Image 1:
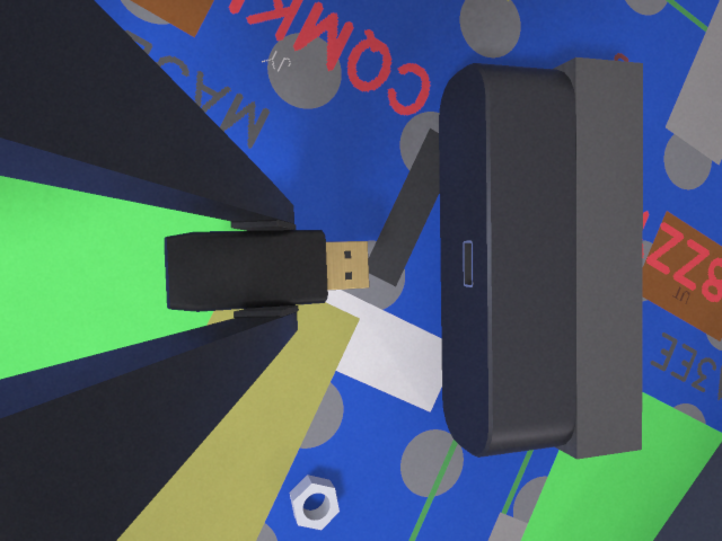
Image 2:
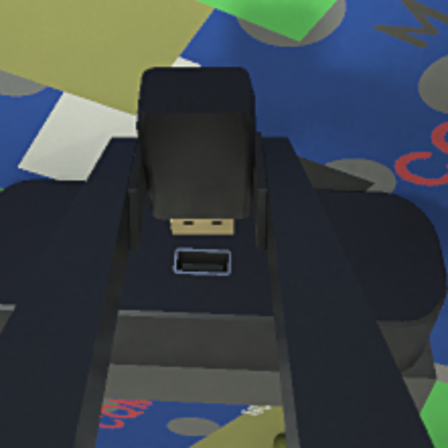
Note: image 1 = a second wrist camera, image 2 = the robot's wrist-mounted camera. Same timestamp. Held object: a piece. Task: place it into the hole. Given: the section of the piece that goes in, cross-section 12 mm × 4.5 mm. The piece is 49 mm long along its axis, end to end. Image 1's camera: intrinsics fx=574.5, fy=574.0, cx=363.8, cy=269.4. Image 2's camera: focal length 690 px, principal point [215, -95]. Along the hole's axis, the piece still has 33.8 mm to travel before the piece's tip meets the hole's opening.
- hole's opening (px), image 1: [468, 263]
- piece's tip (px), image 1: [365, 264]
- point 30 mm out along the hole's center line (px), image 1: [369, 266]
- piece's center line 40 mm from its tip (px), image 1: [206, 271]
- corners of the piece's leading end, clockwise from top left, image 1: [360, 241], [367, 240], [369, 287], [362, 287]
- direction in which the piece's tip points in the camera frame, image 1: [0.91, -0.04, 0.40]
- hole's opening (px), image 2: [202, 261]
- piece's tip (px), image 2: [203, 222]
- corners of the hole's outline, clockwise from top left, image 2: [177, 250], [228, 252], [228, 273], [175, 270]
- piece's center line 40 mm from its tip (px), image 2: [196, 119]
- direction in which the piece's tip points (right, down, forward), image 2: [0.01, 0.72, 0.69]
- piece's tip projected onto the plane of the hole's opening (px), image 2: [205, 301]
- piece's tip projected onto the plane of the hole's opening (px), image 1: [482, 261]

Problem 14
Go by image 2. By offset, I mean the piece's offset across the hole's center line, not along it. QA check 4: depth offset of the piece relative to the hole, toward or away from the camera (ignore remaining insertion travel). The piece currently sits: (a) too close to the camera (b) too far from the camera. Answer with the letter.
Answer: a

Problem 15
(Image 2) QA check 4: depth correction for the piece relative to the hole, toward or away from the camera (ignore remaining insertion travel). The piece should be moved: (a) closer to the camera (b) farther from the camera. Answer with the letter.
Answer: b

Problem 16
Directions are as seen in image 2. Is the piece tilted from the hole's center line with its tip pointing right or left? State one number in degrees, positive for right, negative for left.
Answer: 1

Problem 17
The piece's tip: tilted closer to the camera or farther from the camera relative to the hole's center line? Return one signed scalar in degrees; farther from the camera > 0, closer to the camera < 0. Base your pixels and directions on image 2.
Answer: 7

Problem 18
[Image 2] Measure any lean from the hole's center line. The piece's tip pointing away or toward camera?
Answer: away

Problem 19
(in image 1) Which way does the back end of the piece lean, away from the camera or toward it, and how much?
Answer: Toward the camera, 7 degrees.
